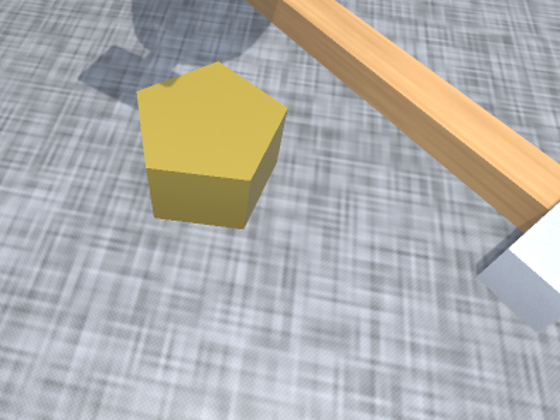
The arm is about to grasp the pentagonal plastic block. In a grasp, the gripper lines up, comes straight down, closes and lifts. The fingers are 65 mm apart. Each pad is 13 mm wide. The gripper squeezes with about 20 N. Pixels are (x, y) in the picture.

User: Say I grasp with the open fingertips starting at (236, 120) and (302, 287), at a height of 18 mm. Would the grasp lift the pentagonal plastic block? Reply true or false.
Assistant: false
